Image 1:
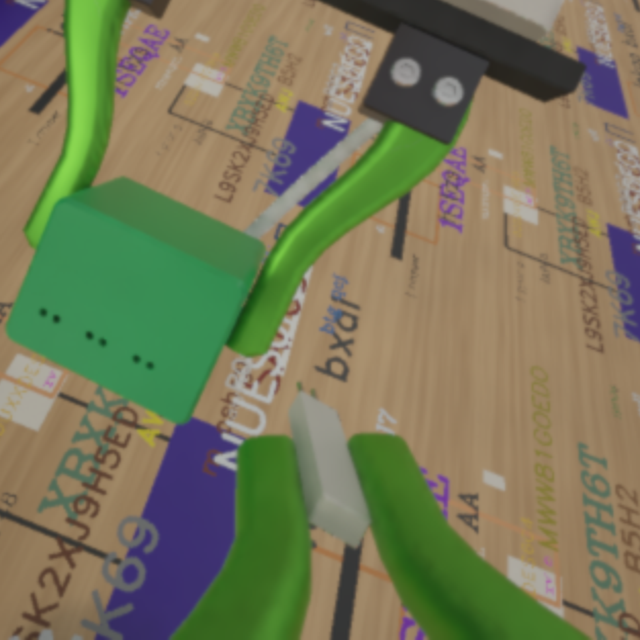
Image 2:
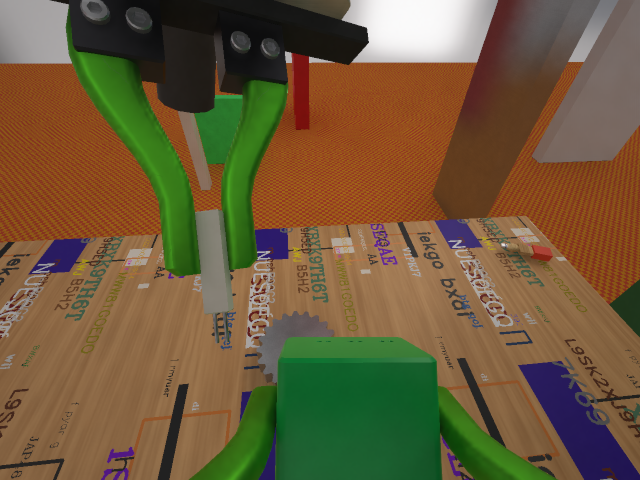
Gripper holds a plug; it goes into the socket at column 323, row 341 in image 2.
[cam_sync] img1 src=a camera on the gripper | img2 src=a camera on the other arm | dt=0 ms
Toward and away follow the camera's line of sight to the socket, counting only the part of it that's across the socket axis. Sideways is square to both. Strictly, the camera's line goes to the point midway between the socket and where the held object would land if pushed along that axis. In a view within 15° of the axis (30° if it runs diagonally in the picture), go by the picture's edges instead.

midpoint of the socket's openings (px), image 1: x=142, y=362
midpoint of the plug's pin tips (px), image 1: x=306, y=387
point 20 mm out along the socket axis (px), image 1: x=96, y=426
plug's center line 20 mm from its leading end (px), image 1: x=323, y=456
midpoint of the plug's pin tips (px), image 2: x=222, y=342
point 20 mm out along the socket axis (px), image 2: x=323, y=269
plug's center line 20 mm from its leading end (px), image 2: x=214, y=261
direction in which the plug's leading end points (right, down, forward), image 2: [0.12, 0.99, -0.04]
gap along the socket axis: 0.2 cm
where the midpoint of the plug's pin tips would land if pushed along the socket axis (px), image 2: x=222, y=348
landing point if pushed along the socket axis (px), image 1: x=306, y=383
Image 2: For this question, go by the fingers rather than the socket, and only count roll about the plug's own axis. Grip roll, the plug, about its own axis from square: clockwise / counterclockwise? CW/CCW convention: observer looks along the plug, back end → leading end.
clockwise
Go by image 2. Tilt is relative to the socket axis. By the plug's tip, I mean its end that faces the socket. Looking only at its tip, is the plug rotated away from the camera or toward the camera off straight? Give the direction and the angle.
Away from the camera, 5°
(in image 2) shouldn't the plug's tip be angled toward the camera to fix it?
yes
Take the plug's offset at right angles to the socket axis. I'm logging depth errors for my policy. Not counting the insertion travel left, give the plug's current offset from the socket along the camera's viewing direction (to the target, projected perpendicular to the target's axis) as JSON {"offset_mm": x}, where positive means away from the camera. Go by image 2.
{"offset_mm": -7}
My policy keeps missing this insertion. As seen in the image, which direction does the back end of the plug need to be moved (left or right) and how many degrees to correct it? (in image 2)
Right, 8 degrees
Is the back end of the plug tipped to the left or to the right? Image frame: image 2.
left
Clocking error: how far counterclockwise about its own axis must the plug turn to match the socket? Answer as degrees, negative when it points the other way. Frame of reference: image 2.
6
